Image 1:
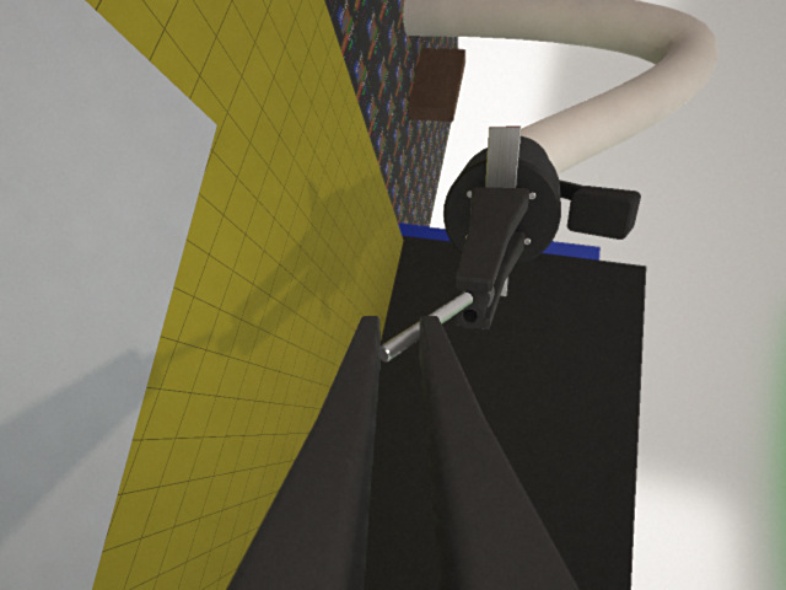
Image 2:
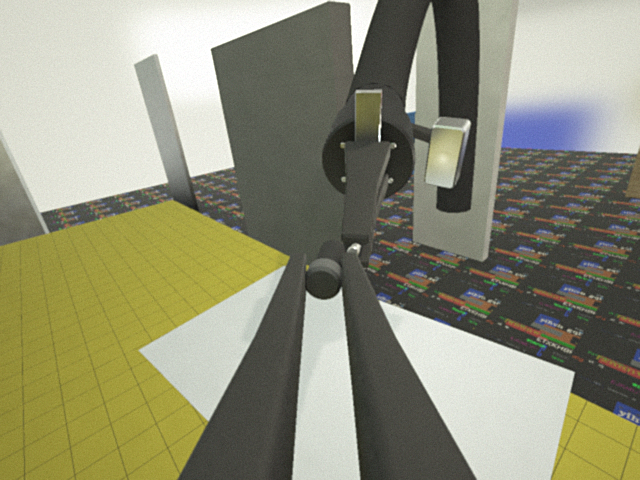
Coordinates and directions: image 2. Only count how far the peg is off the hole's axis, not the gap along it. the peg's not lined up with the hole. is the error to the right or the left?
to the right
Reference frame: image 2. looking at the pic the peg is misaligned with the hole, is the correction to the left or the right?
to the left
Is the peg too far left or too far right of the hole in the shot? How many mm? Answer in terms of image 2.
Right, 10 mm
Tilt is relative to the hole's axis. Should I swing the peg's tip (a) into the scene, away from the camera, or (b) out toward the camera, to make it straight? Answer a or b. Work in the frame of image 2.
a
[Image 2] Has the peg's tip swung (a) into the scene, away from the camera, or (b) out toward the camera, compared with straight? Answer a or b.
b
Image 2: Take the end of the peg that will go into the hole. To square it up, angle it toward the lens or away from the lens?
Away from the lens
